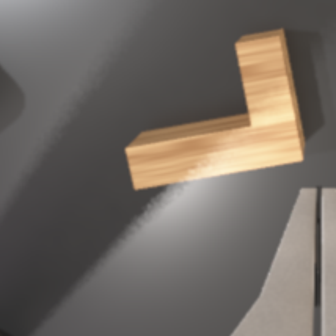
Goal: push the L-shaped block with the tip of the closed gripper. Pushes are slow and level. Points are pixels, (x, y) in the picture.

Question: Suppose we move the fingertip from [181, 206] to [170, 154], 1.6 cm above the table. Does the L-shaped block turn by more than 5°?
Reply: Yes
